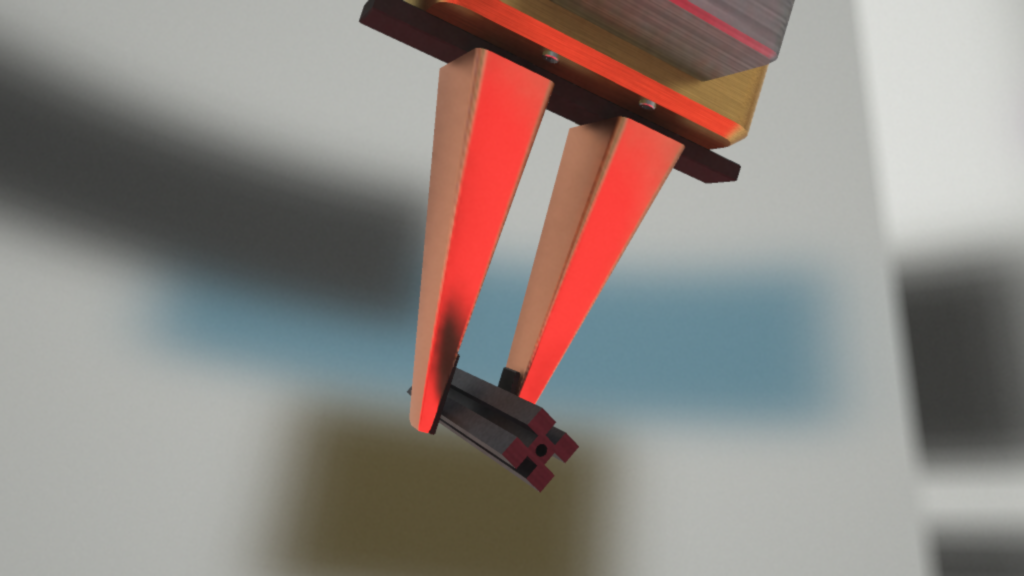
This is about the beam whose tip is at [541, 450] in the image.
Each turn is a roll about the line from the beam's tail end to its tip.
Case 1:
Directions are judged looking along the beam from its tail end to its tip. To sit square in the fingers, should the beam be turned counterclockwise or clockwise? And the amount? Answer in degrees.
Clockwise, 27°
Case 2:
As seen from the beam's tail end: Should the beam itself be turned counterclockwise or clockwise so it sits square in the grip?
Clockwise
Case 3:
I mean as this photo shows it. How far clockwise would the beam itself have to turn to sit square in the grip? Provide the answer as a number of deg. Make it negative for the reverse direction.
-27
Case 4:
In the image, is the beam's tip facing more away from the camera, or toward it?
Toward
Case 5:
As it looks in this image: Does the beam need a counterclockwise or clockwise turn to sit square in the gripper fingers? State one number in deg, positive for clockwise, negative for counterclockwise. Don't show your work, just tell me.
-27
